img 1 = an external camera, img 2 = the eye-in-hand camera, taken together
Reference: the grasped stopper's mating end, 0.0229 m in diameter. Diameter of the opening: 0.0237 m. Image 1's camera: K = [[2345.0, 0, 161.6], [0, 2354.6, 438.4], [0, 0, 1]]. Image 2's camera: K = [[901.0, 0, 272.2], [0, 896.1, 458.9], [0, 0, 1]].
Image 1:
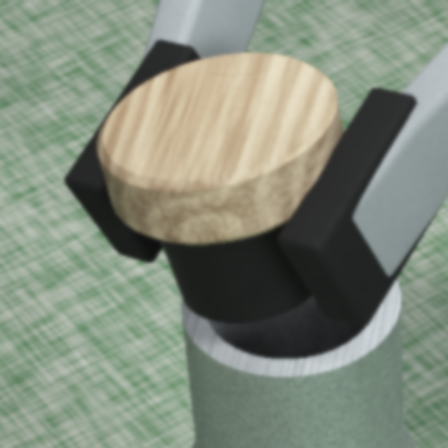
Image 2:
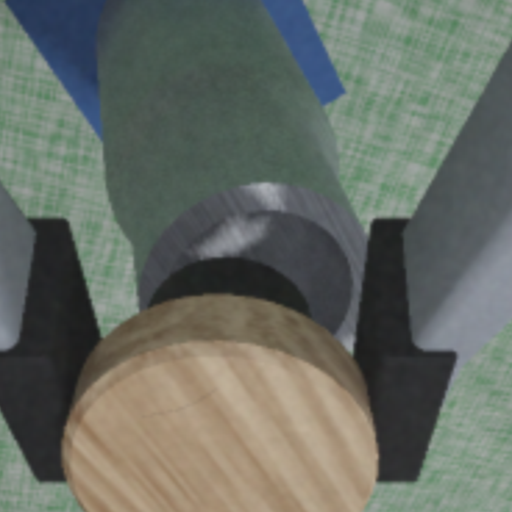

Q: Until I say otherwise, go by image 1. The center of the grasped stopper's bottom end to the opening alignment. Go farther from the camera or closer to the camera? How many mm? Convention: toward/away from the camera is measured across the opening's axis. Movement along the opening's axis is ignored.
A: closer, 1.3 mm
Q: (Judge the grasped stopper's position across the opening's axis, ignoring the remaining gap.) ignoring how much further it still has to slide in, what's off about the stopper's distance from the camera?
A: it's too far
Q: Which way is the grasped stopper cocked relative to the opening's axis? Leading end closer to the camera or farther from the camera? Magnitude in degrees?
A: closer, 6 degrees
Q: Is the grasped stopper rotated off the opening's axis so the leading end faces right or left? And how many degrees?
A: right, 8 degrees
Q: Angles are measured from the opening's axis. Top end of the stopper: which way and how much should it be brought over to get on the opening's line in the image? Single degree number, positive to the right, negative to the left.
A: 8°
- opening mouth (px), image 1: (290, 301)
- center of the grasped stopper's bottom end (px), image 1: (254, 277)
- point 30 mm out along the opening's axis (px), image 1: (278, 125)
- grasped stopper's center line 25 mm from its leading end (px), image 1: (216, 123)
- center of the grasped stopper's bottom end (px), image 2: (229, 331)
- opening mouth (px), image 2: (260, 298)
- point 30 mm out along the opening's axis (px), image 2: (306, 453)
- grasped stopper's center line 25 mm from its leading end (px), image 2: (220, 468)
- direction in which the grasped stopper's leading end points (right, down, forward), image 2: [0.00, -0.67, 0.74]
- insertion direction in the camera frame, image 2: [-0.17, -0.65, 0.74]
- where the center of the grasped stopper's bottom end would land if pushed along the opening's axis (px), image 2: (225, 315)
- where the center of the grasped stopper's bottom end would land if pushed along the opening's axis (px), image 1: (256, 297)
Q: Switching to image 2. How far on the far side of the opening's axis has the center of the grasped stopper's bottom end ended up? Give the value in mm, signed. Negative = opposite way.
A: 1.1
